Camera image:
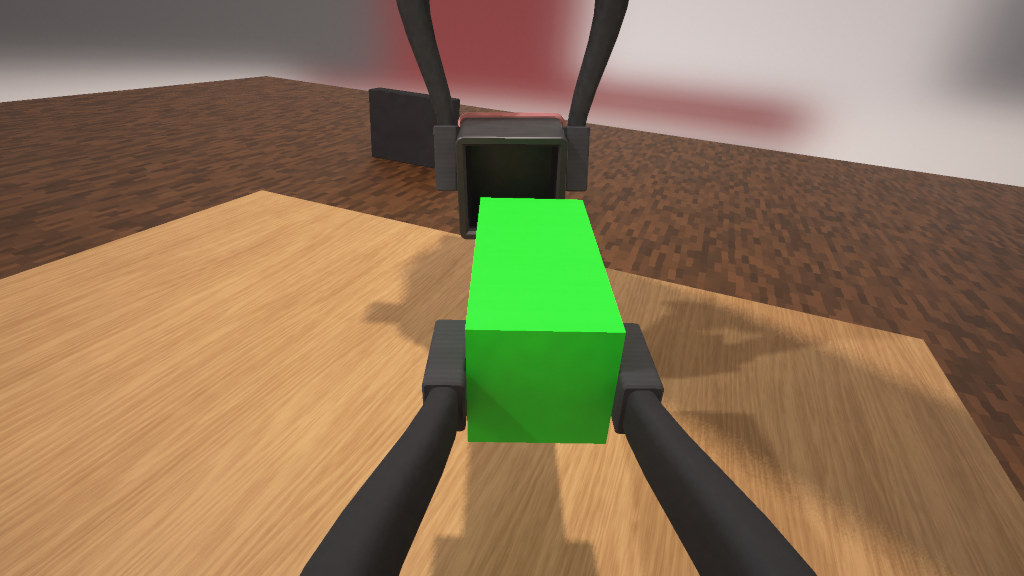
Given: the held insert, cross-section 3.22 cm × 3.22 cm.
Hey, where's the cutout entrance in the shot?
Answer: x=511, y=191
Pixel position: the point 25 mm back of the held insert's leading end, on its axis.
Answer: x=532, y=283
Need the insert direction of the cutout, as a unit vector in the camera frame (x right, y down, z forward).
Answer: [0.00, -0.52, 0.85]
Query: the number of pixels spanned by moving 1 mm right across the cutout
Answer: 2.7
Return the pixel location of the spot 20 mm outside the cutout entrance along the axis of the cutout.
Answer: x=512, y=213
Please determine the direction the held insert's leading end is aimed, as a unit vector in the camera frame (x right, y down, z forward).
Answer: [0.00, -0.52, 0.85]
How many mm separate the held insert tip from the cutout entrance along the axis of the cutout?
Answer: 27.8 mm
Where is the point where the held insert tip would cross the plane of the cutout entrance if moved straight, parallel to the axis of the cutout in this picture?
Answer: x=526, y=211
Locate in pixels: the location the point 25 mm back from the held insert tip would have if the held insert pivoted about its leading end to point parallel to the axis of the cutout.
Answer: x=532, y=283
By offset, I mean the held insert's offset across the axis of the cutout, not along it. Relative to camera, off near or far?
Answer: Far
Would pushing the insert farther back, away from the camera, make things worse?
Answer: Yes
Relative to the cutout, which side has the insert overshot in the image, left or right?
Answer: Right
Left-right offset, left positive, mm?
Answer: -5.2 mm
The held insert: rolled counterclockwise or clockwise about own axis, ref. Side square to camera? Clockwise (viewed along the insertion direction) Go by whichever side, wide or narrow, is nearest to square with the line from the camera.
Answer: Clockwise
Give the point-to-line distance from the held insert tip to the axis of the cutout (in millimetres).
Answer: 9.7
